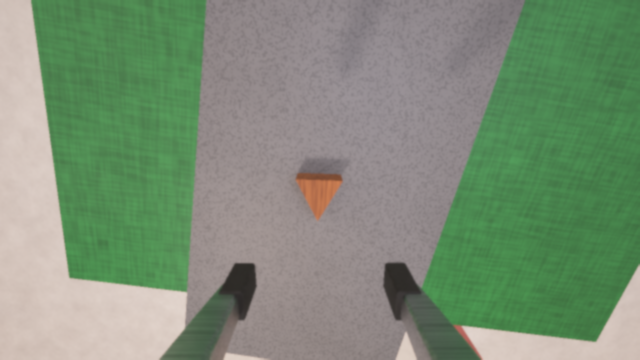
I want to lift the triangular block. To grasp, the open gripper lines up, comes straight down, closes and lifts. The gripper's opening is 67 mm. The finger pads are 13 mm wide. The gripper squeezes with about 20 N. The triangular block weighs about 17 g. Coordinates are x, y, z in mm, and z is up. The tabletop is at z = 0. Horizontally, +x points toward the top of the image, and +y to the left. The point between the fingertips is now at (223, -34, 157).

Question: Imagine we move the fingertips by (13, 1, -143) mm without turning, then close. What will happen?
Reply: It's held firmly, and lifts cleanly.
